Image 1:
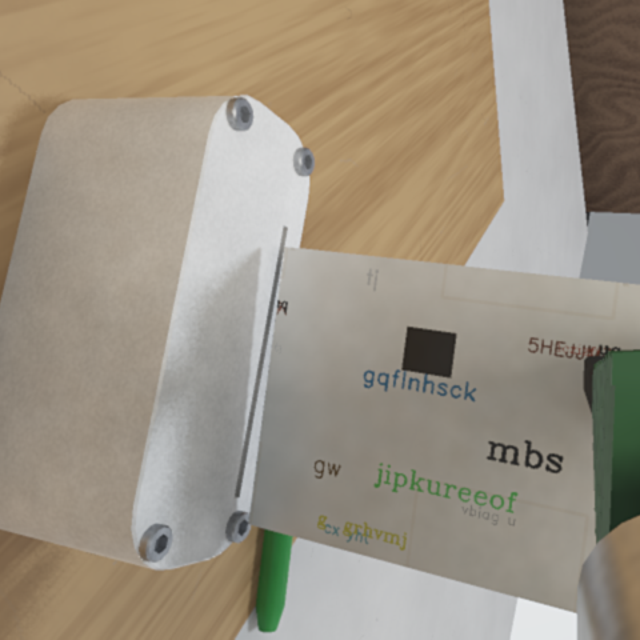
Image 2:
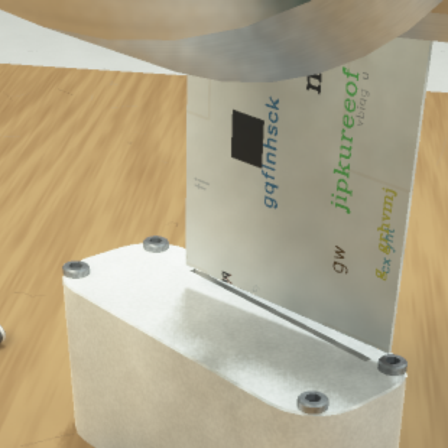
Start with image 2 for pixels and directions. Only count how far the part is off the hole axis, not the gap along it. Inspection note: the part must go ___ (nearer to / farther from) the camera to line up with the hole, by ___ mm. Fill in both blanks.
Farther from, 5.5 mm
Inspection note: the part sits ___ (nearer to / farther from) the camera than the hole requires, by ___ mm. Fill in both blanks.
Nearer to, 5.5 mm
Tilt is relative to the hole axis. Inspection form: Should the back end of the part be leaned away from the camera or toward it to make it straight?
The back end should be leaned 2° away from the camera.
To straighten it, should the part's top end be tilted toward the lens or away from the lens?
Away from the lens, 2 degrees.
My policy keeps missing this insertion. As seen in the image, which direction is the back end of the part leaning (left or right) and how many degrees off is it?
Right, 2 degrees
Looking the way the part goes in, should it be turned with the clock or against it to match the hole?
With it
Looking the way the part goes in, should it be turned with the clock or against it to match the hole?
With it
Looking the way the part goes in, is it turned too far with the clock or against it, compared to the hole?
Against it
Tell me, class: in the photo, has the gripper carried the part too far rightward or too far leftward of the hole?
It has carried it too far rightward.
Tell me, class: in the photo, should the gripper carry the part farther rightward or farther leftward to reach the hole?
It should carry it farther leftward.
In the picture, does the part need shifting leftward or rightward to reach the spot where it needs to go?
It needs shifting leftward.
